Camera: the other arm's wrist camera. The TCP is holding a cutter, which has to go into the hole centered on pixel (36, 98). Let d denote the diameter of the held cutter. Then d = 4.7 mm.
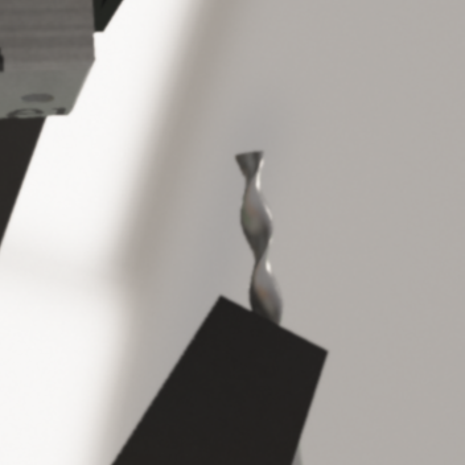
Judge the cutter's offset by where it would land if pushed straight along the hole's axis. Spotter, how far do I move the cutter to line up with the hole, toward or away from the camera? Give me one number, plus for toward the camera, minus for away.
+9.1 mm

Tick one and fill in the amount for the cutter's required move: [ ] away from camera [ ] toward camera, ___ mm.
Toward camera, 9.1 mm

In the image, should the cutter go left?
Yes

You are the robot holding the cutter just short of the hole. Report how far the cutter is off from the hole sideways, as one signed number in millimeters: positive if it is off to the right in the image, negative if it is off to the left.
+31.6 mm
